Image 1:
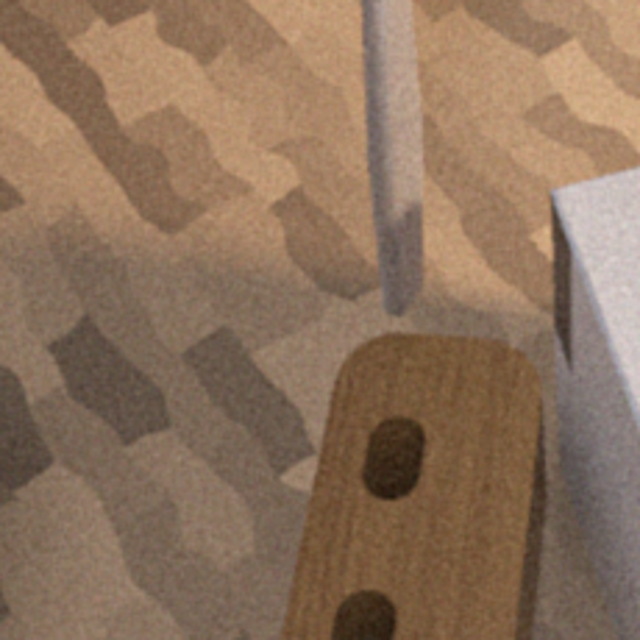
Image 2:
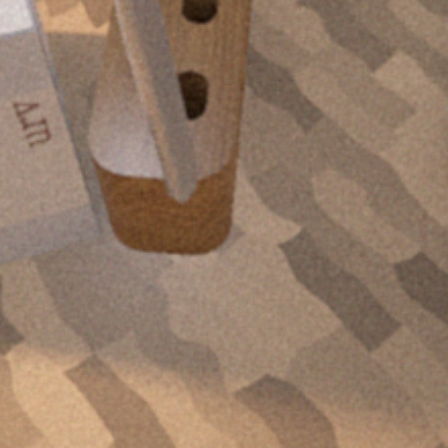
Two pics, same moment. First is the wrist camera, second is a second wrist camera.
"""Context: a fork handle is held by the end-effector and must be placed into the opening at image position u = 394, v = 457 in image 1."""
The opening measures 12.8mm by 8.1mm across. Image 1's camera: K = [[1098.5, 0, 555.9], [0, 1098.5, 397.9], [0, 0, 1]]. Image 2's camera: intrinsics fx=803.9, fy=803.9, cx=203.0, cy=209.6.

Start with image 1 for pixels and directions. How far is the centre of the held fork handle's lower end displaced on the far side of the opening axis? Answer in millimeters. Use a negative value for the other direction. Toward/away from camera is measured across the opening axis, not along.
22.7

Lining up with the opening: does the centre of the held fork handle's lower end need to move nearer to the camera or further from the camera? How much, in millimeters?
Nearer, 22.7 mm

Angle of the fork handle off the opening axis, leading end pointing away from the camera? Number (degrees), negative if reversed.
10

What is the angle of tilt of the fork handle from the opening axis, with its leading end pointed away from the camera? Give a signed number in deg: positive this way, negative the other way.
10

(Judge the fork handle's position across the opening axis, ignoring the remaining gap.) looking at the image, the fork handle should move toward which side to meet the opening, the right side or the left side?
the left side

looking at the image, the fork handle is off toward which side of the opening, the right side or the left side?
the right side

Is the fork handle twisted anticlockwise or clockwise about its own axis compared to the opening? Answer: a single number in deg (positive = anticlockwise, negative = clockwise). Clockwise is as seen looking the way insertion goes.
-25

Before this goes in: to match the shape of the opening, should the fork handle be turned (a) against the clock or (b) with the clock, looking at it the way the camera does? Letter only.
a
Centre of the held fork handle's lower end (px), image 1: (404, 303)
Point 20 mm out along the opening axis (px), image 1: (370, 393)
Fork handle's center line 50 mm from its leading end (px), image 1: (392, 114)
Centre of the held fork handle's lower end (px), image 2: (186, 193)
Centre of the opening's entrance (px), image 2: (188, 95)
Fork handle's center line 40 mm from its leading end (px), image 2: (147, 43)
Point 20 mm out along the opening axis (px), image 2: (185, 34)
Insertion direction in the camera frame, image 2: [0.01, 0.45, 0.90]
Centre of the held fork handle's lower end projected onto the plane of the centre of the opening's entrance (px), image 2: (187, 197)
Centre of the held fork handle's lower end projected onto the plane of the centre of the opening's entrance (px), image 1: (405, 309)
